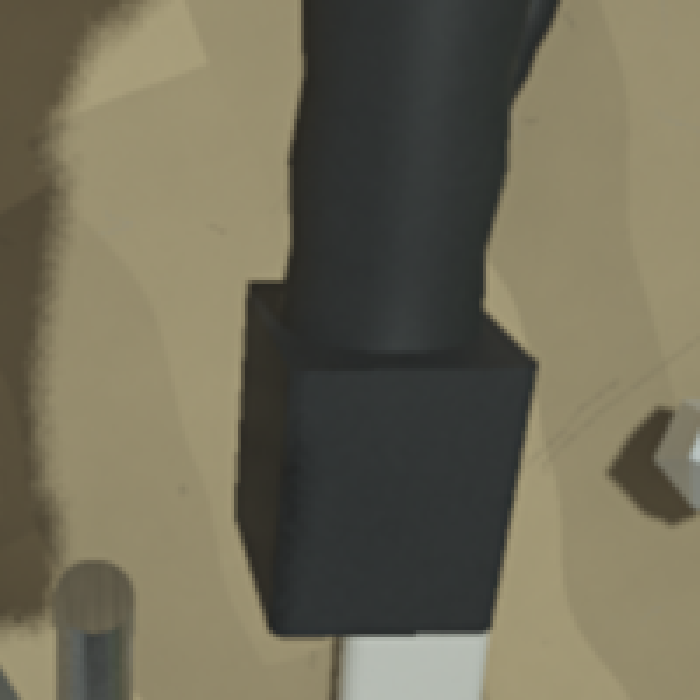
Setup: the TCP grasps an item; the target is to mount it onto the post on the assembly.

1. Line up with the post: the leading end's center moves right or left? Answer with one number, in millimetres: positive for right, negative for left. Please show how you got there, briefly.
Leading end at [351, 568], post at [94, 594]
Gap along the axis ≈ 1.7 mm
Pushed straight on, it lands at [349, 586]
Its miss has a component of 254.5 px right
Scale that way ≈ 11.66 px/mm
Offset = 254.5 / 11.66 = 21.8 mm
=> -21.8

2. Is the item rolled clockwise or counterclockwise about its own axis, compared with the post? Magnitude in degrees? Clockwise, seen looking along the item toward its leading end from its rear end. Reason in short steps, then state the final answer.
Across its leading end, its midline runs from [248, 570] to [454, 566]
Matched to the post, that would run from [248, 568] to [455, 568]
So it's rolled about 2° counterclockwise
=> 2° counterclockwise

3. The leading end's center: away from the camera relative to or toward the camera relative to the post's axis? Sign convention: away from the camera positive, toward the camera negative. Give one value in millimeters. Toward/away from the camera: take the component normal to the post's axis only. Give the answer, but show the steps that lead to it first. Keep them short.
Leading end at [351, 568], post at [94, 594]
Gap along the axis ≈ 1.7 mm
Pushed straight on, it lands at [349, 586]
Its miss has a component of 21.0 px away from the camera
Scale that way ≈ 5.38 px/mm
Offset = 21.0 / 5.38 = 3.9 mm
=> +3.9

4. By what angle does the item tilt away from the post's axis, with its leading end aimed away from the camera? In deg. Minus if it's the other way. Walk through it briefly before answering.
If it were straight, the item would be seen about 64° from end-on
It's seen about 64° from end-on
Its rear end leans 64 - 64 = 0°
=> 0

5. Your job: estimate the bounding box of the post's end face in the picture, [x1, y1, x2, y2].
[54, 559, 134, 632]

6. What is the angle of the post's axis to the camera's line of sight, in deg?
62

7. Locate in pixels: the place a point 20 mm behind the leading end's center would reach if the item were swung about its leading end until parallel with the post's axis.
[378, 338]

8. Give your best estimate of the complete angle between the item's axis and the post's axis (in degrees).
0
